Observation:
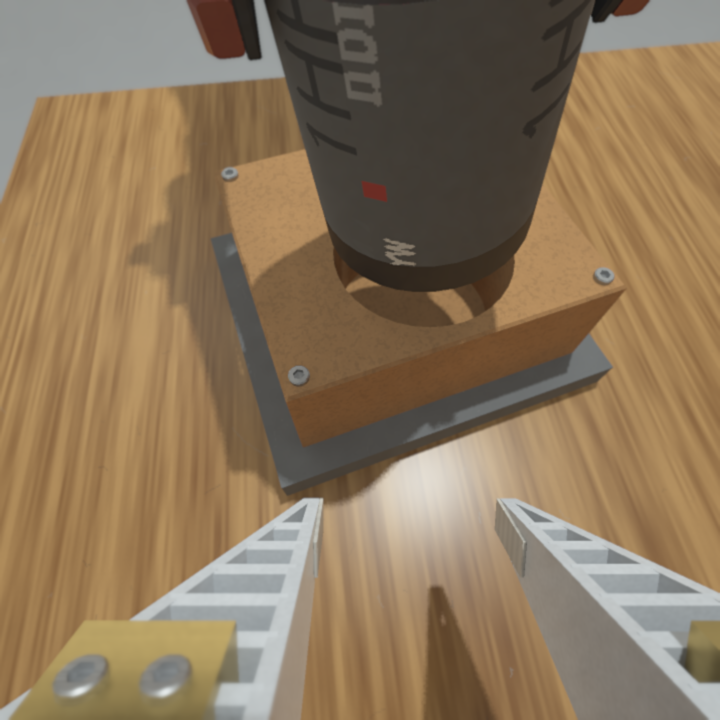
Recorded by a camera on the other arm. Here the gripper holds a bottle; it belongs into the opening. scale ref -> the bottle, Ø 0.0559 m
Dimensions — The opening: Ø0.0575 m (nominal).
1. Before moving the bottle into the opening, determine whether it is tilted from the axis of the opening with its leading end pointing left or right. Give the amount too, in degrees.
right, 7°
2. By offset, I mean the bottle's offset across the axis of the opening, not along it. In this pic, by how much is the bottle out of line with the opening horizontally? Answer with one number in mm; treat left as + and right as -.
+1 mm
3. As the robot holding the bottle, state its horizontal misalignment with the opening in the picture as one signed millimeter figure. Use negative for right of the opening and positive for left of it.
+1 mm
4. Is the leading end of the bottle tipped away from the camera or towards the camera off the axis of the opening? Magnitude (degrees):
away, 3°
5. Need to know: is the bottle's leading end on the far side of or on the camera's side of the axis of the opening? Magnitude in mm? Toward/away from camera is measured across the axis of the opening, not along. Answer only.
camera's side, 3 mm
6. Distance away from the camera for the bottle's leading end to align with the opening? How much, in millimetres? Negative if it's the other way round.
3
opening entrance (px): (423, 250)
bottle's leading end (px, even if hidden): (426, 213)
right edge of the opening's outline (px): (514, 264)
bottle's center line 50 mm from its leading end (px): (425, 15)
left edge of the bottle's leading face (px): (337, 209)
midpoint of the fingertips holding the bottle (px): (439, 9)
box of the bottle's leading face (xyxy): [336, 150, 522, 290]
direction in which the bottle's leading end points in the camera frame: [0.14, 0.44, 0.89]
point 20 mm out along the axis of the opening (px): (431, 201)
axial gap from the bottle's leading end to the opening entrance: 18 mm
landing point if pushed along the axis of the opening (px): (419, 256)
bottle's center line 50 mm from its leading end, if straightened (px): (461, 8)
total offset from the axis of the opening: 3 mm
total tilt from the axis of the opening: 8°
